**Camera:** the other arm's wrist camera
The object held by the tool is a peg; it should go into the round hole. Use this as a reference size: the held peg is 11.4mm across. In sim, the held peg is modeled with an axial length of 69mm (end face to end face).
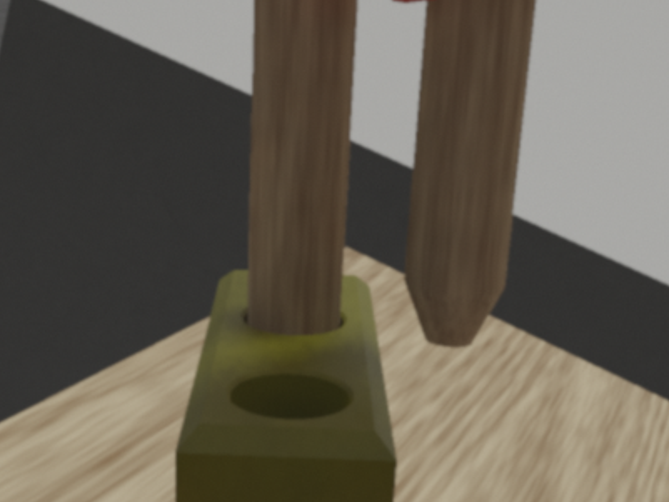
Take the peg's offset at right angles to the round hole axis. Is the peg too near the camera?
No
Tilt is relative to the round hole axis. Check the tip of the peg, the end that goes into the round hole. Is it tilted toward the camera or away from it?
Toward the camera
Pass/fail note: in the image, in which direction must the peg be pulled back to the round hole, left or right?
Left
